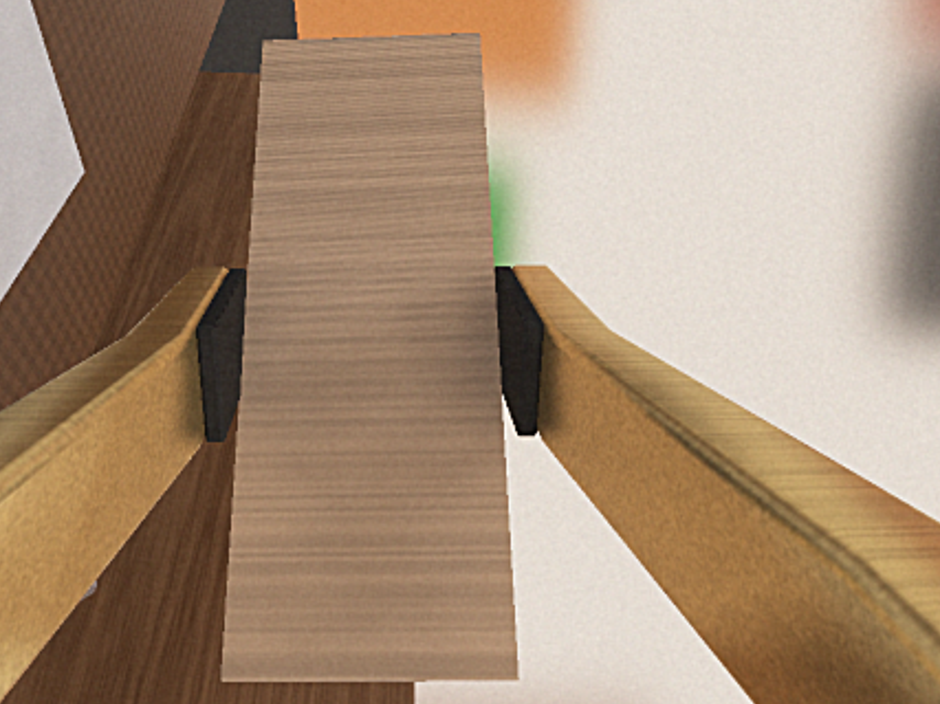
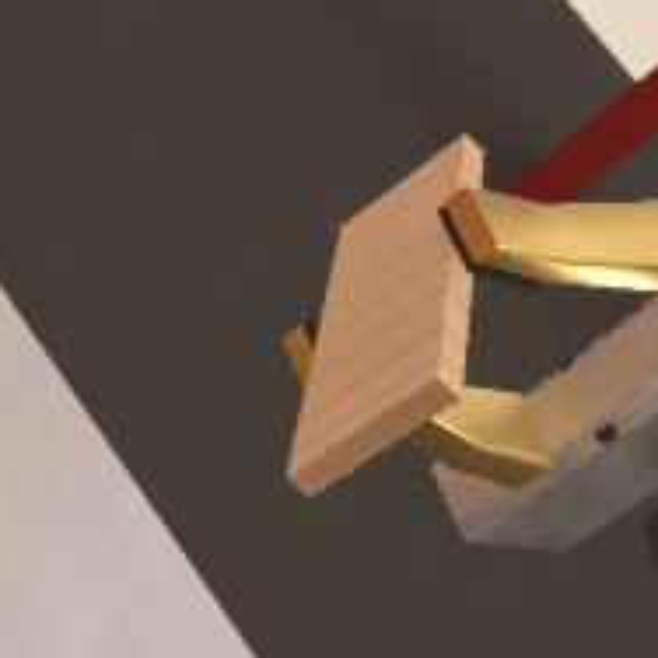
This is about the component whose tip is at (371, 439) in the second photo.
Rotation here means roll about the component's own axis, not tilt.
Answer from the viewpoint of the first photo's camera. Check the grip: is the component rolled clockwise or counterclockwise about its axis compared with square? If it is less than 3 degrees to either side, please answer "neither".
Counterclockwise
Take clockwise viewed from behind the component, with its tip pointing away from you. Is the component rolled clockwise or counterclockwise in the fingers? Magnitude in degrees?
Counterclockwise, 4 degrees
